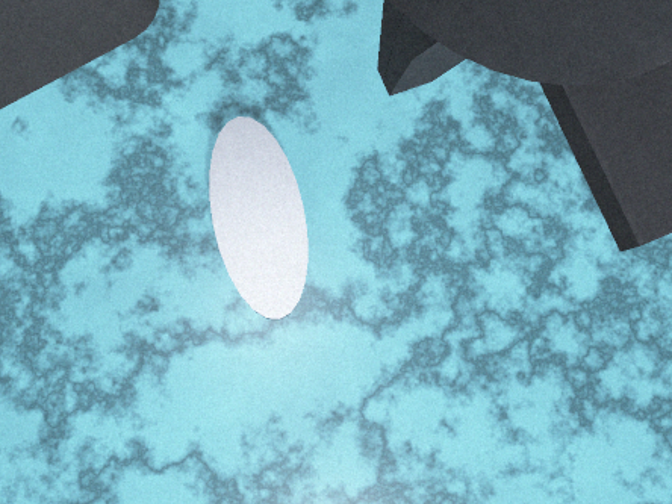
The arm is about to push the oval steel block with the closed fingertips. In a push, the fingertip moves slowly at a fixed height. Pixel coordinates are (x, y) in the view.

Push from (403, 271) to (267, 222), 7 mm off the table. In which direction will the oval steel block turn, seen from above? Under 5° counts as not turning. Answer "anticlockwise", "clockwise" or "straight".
straight
